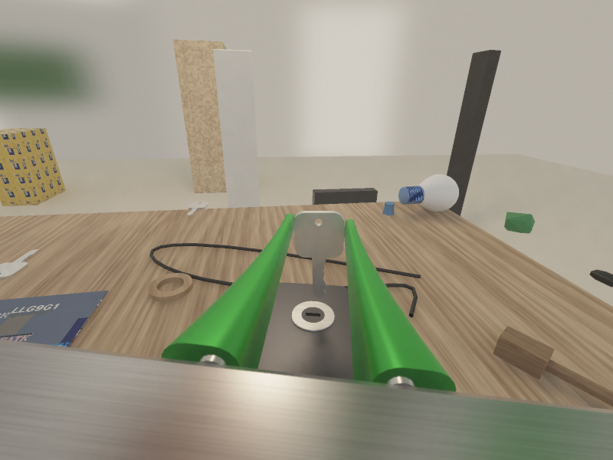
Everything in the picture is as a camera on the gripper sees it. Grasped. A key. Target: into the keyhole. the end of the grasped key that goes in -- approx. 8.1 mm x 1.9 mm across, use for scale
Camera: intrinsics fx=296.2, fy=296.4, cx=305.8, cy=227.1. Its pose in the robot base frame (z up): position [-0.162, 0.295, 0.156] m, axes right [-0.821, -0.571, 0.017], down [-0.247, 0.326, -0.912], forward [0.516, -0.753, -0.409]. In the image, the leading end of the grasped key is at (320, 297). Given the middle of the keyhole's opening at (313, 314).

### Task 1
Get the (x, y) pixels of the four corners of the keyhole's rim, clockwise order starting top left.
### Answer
(305, 312), (320, 313), (320, 316), (305, 315)

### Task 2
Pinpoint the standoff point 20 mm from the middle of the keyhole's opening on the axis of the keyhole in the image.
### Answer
(313, 287)

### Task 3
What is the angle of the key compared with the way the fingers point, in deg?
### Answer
90°

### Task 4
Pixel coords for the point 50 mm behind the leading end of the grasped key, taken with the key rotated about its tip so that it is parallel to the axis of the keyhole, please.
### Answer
(323, 218)

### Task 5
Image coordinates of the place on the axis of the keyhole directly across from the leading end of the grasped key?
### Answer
(313, 296)

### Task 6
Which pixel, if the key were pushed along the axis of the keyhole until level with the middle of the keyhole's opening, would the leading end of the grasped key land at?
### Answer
(319, 315)

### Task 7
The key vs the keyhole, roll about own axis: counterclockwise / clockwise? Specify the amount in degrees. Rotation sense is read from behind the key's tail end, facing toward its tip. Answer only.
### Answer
0°

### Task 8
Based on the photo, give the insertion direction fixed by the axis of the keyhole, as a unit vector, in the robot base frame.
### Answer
[0.00, 0.00, -1.00]

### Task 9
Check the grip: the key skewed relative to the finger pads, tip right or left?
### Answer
right

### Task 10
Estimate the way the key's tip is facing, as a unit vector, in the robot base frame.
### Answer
[-0.04, -0.03, -1.00]

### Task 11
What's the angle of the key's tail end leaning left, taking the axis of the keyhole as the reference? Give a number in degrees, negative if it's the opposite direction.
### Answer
3

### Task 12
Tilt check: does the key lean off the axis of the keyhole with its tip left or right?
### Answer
right

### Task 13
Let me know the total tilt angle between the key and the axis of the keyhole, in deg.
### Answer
3°
